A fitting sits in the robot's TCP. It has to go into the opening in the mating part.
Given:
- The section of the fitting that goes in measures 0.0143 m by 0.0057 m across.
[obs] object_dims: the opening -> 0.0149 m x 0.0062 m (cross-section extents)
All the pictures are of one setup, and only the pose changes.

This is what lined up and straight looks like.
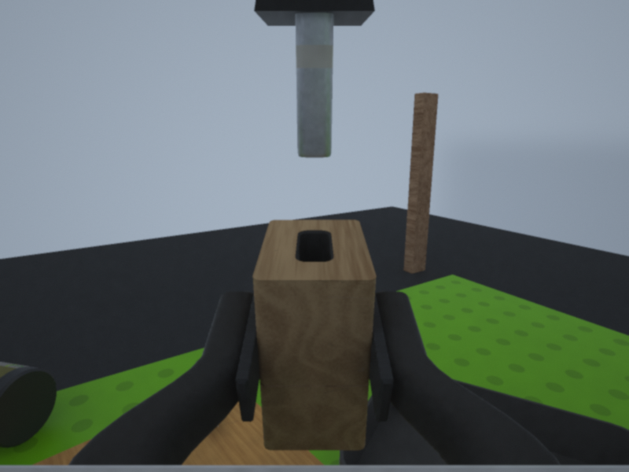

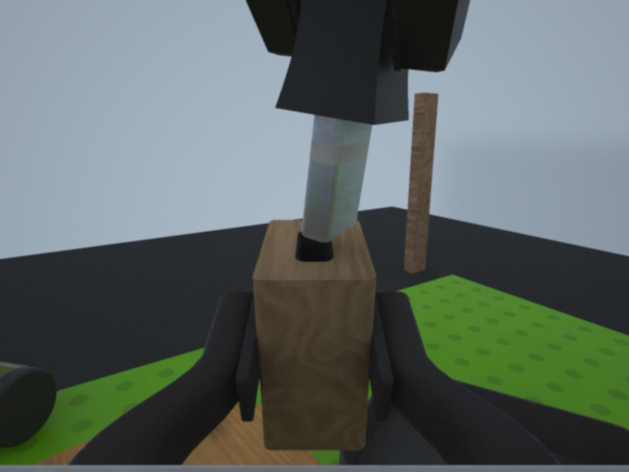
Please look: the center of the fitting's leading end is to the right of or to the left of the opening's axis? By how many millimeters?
Right, 3.0 mm
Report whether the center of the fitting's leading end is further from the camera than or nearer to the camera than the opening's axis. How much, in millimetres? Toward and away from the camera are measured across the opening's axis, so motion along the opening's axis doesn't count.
Nearer, 2.2 mm
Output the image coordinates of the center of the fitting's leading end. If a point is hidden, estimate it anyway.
(330, 228)
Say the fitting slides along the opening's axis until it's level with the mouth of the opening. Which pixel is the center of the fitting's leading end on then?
(329, 249)

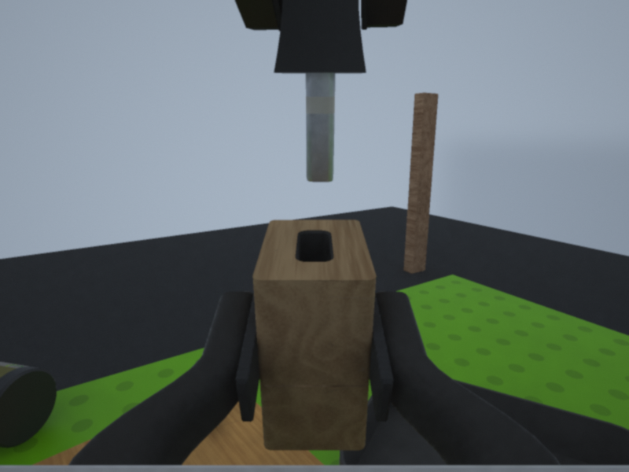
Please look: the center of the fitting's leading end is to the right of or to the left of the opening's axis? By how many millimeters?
Right, 1.3 mm
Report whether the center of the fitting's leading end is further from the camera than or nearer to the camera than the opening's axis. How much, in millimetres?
Further, 14.9 mm
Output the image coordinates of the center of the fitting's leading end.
(320, 174)
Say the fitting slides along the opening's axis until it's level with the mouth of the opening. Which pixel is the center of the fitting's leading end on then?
(320, 219)

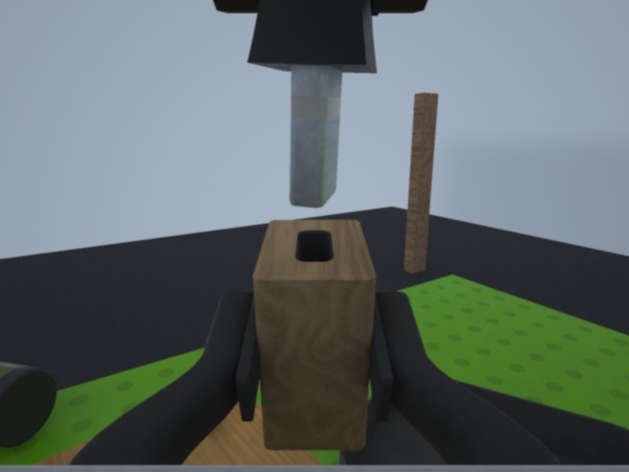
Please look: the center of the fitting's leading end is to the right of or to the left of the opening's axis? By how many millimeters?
0.0 mm
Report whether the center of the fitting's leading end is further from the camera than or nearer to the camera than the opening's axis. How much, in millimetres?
Nearer, 5.0 mm
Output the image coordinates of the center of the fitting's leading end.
(314, 197)
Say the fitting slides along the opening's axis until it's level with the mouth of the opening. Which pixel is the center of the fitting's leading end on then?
(314, 255)

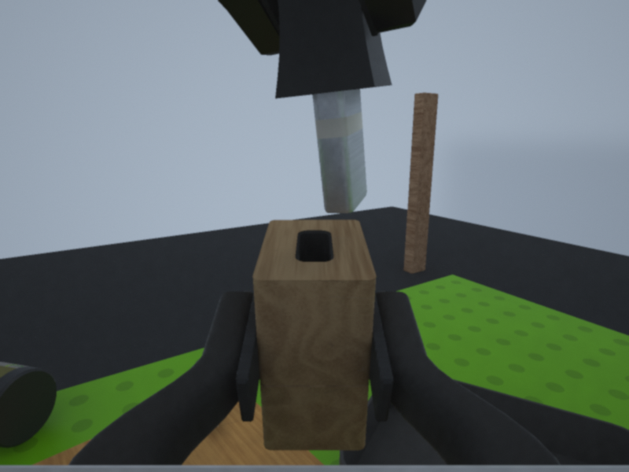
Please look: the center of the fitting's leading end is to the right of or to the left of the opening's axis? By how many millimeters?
Right, 6.3 mm
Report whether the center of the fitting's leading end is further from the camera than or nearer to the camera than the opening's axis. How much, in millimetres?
Further, 3.4 mm
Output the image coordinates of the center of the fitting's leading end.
(347, 202)
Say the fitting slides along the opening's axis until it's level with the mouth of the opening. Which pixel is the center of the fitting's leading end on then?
(346, 238)

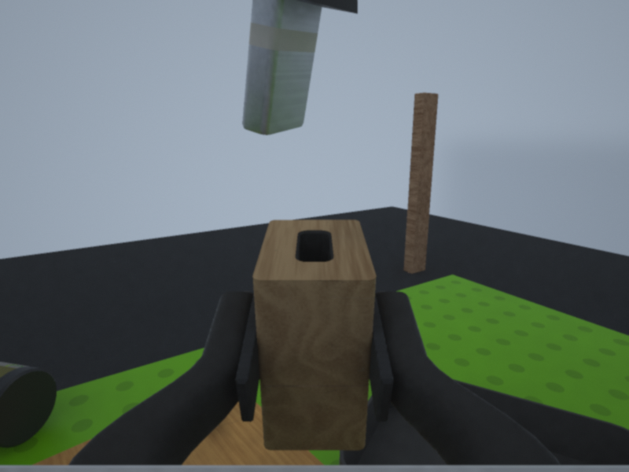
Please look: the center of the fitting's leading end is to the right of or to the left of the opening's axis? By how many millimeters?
Left, 7.3 mm
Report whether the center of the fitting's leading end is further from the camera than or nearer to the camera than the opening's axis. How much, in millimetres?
Further, 5.2 mm
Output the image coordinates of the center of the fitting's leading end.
(274, 126)
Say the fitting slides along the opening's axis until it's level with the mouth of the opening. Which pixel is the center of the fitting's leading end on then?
(278, 235)

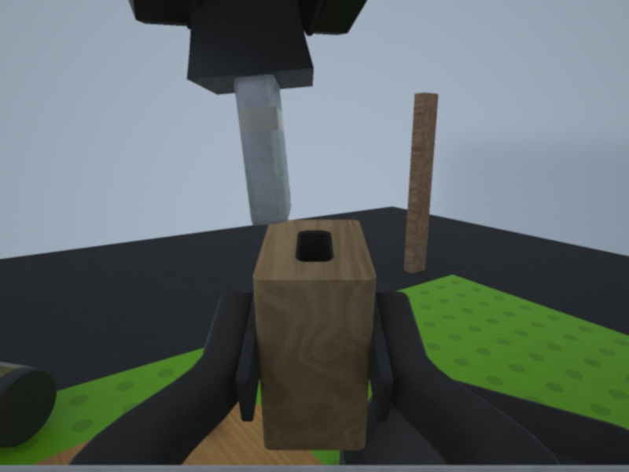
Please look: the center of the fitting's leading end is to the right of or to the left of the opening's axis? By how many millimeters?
Left, 7.3 mm
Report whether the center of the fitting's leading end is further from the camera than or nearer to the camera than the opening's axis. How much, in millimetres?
Nearer, 9.3 mm
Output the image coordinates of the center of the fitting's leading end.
(273, 216)
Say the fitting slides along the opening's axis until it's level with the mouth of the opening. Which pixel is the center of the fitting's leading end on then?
(275, 266)

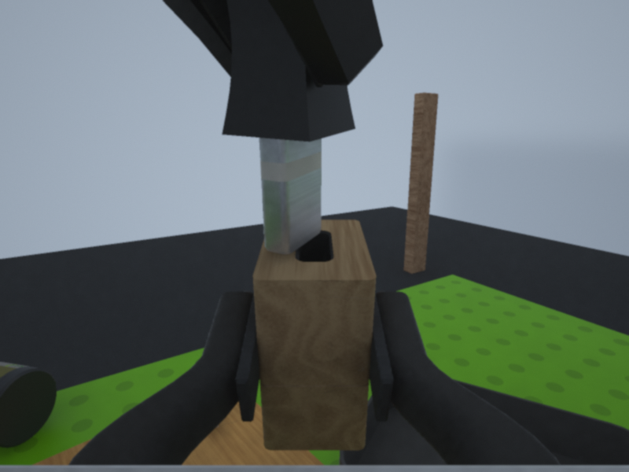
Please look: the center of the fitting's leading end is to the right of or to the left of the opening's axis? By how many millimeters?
Left, 3.9 mm
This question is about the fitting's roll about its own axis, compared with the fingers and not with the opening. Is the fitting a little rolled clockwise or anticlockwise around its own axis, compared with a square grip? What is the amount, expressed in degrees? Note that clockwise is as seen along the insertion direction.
Anticlockwise, 22°
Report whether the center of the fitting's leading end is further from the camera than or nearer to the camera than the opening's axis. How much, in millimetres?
Further, 0.2 mm
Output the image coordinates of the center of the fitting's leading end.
(294, 240)
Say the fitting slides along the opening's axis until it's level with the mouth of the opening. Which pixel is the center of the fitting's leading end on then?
(294, 244)
